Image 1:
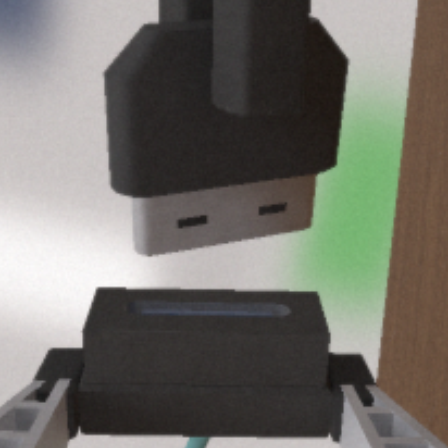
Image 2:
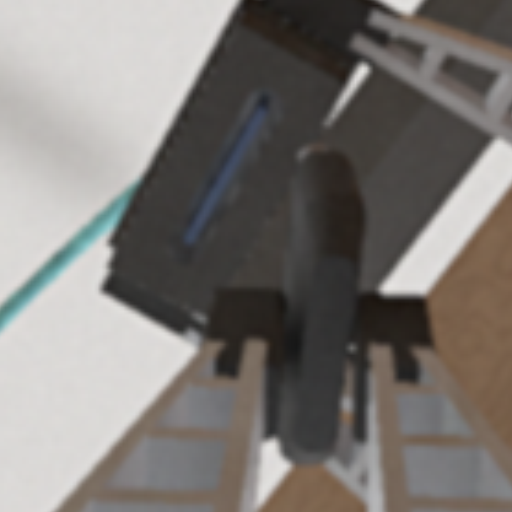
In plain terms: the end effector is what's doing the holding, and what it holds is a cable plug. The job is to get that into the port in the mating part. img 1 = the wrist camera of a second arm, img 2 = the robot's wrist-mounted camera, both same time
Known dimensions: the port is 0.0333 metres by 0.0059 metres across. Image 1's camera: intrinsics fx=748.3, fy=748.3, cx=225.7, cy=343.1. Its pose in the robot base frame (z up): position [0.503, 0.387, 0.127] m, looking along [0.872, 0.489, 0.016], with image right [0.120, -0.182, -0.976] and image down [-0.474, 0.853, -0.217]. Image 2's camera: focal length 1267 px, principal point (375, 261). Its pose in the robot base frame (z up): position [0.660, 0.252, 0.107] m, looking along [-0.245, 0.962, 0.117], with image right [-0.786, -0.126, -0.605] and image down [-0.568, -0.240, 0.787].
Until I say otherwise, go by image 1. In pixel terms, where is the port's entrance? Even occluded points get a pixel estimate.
(207, 308)
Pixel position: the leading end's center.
(226, 236)
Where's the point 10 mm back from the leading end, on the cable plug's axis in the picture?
(228, 181)
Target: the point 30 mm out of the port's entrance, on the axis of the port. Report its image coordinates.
(210, 159)
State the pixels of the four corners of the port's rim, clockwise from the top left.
(127, 300), (287, 304), (290, 317), (124, 313)
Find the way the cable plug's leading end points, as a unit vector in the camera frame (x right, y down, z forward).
[-0.03, 0.83, 0.56]
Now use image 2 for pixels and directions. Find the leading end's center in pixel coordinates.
(306, 249)
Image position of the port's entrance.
(224, 178)
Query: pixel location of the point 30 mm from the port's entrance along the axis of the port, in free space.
(206, 243)
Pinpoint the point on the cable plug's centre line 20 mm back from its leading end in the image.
(316, 308)
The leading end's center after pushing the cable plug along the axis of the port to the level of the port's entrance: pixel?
(308, 204)
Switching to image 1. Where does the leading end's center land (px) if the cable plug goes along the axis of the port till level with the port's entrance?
(222, 342)
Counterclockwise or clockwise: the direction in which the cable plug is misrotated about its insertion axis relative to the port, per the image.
counterclockwise
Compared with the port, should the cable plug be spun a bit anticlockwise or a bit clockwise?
clockwise
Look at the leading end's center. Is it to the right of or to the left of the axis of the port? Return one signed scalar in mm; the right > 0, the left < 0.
3.1
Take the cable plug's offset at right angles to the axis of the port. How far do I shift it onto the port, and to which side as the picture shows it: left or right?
3.1 mm to the left
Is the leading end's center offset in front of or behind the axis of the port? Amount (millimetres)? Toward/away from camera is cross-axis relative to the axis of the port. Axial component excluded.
13.9 mm in front
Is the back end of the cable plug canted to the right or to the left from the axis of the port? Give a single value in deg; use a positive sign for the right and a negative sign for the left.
0
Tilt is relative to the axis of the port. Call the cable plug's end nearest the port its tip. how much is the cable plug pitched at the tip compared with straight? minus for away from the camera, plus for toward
-6°
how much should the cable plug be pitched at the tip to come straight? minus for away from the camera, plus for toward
+6°
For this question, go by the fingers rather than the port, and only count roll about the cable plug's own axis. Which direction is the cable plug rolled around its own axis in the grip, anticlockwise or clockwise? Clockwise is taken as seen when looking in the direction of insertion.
clockwise
